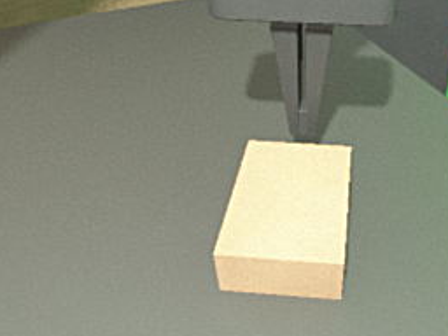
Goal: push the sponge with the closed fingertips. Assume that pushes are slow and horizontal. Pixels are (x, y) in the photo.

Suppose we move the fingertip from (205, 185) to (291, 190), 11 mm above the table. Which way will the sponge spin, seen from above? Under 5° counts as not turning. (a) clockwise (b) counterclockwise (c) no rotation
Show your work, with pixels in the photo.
In the photo, it goes mostly right.
The center of mass is at (290, 212).
The push's line passes above the center of mass.
Pushing right, above the center of mass, turns it clockwise.
Answer: a
